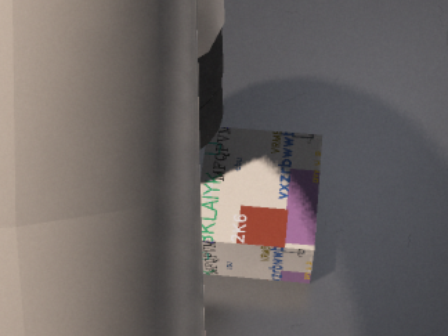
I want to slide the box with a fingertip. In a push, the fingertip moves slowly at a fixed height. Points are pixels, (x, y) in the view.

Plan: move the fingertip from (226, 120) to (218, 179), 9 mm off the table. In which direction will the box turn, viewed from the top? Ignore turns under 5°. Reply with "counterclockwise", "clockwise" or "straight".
counterclockwise
